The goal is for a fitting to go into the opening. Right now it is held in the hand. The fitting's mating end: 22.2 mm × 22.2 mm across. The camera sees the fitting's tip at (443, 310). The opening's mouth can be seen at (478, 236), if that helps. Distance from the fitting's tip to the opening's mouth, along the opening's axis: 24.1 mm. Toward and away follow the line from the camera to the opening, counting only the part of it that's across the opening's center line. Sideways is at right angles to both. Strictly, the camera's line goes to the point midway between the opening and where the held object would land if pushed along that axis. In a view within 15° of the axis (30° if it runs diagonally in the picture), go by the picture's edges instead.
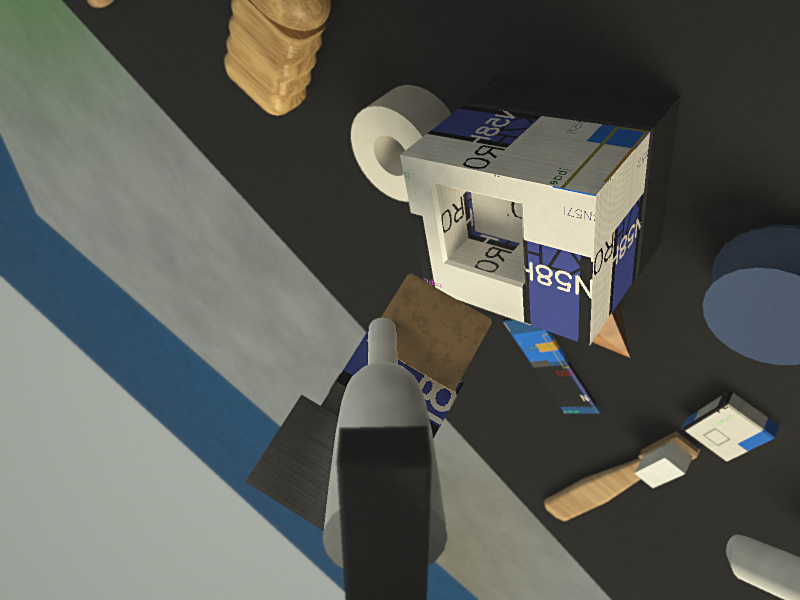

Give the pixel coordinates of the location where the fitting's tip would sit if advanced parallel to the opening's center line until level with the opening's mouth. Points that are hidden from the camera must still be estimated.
(493, 256)
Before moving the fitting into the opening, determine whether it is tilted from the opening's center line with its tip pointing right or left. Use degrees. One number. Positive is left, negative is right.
12
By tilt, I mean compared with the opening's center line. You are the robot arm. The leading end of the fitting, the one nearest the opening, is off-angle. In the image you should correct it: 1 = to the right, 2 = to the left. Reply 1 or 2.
1
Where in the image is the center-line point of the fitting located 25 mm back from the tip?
(393, 396)
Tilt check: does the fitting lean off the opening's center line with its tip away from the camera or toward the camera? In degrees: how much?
13° toward
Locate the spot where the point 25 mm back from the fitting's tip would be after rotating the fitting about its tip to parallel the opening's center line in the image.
(381, 377)
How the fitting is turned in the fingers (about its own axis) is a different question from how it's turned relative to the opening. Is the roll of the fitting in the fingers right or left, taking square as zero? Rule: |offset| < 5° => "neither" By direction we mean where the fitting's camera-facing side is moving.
right
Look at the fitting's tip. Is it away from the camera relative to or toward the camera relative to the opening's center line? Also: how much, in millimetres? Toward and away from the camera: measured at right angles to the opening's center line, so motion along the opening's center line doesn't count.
2 mm away
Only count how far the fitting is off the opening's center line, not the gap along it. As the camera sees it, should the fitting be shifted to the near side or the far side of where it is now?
the near side
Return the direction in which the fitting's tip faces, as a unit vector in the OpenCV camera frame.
[0.50, -0.80, 0.33]
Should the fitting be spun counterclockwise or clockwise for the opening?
Counterclockwise
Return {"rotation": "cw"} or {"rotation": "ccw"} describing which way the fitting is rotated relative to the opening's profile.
{"rotation": "cw"}
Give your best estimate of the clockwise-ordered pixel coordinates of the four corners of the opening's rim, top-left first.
(433, 185), (519, 205), (523, 285), (445, 261)
